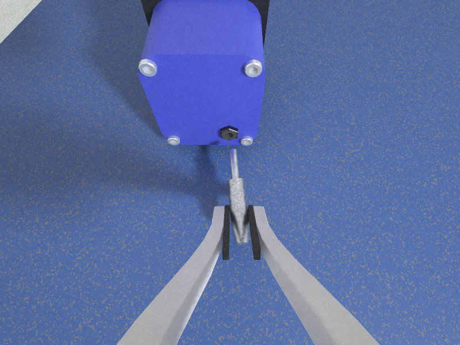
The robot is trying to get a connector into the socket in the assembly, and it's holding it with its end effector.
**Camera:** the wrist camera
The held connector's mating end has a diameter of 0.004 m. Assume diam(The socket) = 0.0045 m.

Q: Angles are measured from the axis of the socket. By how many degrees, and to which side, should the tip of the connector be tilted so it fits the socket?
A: 5° to the right
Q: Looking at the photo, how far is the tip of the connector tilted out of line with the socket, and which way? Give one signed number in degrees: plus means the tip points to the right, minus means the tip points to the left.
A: -5°
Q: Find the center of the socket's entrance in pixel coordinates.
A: (229, 135)
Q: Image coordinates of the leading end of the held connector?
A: (232, 149)
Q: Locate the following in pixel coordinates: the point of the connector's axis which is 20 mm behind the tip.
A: (236, 185)
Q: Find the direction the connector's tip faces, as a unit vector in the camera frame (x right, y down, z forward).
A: [-0.08, -0.90, 0.44]
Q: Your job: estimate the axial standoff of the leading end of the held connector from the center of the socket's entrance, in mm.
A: 8.4
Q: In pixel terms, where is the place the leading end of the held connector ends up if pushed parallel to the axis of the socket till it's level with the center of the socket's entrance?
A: (232, 136)
